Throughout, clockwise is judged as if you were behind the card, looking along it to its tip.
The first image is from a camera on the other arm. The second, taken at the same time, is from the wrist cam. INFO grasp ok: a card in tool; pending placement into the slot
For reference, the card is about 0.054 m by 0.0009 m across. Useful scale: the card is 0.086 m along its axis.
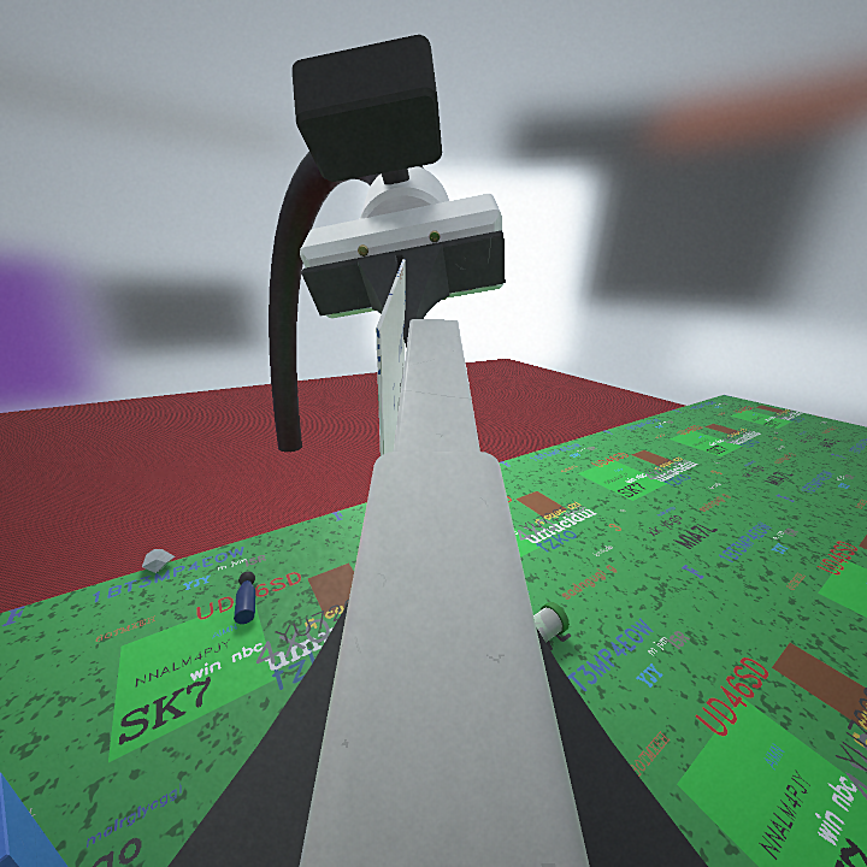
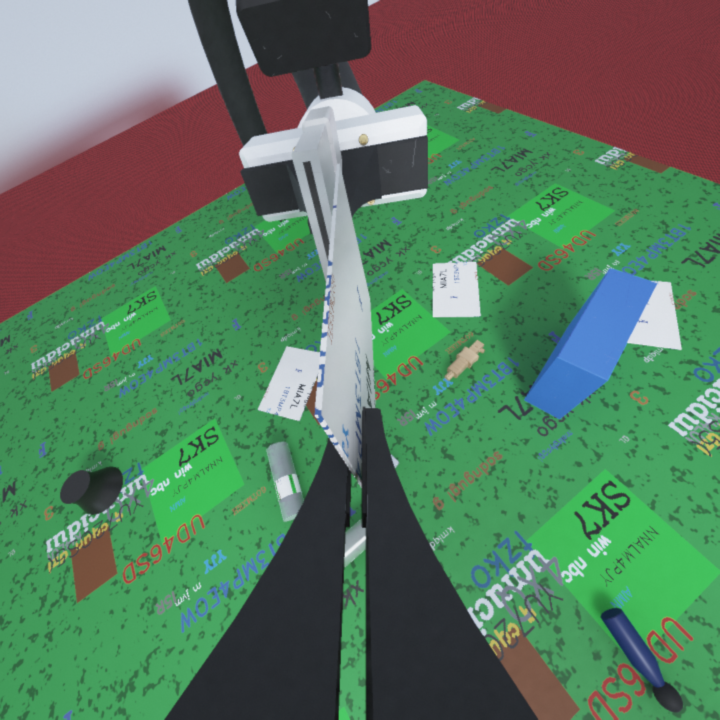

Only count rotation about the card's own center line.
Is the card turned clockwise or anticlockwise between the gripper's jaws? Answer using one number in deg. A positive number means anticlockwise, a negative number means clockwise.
13

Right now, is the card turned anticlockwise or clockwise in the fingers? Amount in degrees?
Anticlockwise, 13°

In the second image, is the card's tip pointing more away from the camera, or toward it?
Away
